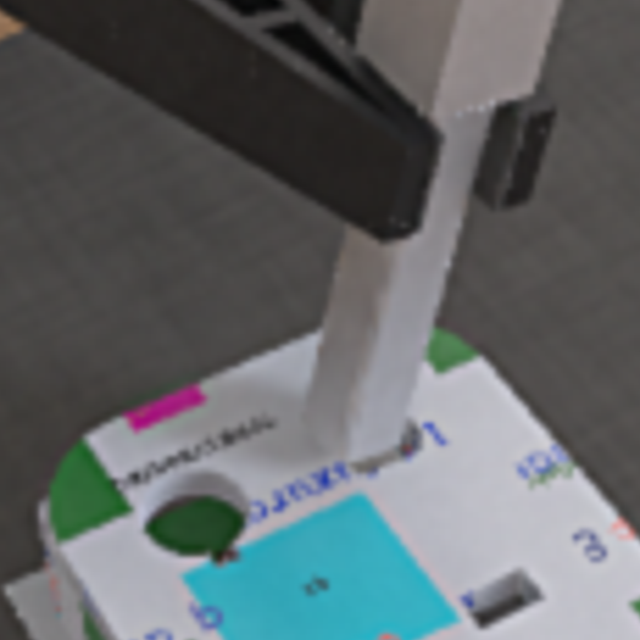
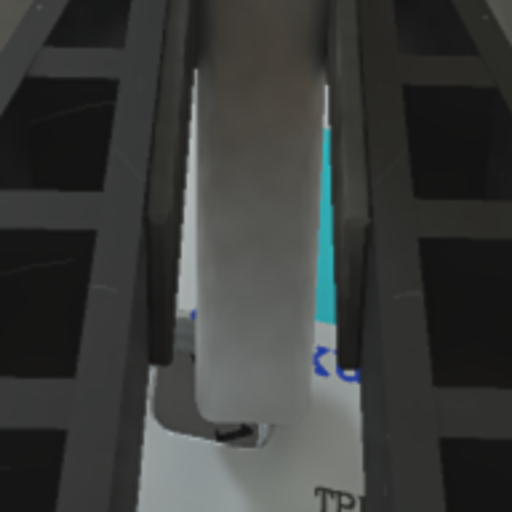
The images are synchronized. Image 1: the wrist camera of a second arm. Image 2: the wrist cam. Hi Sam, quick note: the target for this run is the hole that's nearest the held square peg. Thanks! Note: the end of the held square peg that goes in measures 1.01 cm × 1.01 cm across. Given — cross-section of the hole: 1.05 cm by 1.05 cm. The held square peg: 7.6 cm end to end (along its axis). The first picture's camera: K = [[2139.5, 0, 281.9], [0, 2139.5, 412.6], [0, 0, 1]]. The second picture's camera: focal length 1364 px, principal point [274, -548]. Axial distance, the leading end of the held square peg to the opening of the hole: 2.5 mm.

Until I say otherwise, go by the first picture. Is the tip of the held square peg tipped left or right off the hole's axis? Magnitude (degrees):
left, 9°

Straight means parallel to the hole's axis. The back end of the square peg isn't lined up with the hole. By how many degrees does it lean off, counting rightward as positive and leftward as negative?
+9°

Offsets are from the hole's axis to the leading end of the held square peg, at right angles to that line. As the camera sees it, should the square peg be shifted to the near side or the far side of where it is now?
the far side

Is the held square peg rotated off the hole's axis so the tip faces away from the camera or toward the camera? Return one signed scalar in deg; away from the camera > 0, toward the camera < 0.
-8

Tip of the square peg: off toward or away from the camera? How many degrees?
Toward, 8°

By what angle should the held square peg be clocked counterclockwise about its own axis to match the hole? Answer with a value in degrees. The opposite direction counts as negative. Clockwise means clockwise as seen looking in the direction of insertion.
-3
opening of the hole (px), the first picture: [370, 432]
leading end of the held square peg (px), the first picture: [350, 429]
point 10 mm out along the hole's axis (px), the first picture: [373, 380]
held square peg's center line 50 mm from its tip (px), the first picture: [435, 99]
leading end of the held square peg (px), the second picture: [254, 365]
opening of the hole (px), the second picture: [215, 377]
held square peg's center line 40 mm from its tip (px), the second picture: [262, 25]
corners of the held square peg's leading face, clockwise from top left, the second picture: [201, 309], [309, 312], [311, 424], [195, 421]
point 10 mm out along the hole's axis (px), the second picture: [239, 302]
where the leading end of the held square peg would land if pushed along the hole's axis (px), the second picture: [248, 383]
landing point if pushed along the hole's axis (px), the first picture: [350, 442]
